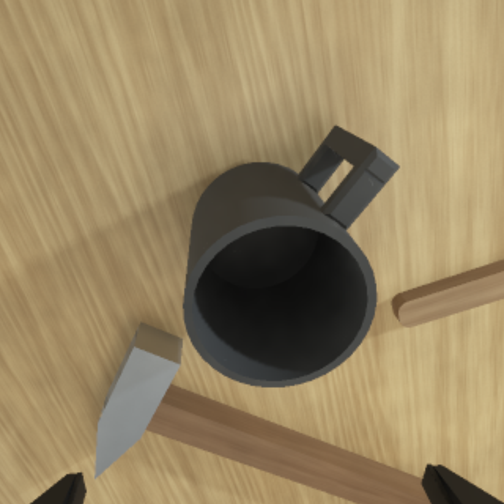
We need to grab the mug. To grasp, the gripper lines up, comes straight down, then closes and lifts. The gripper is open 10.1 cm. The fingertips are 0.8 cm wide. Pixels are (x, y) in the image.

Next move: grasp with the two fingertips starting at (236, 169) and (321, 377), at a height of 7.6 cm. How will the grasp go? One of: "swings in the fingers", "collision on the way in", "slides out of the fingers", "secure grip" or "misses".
secure grip
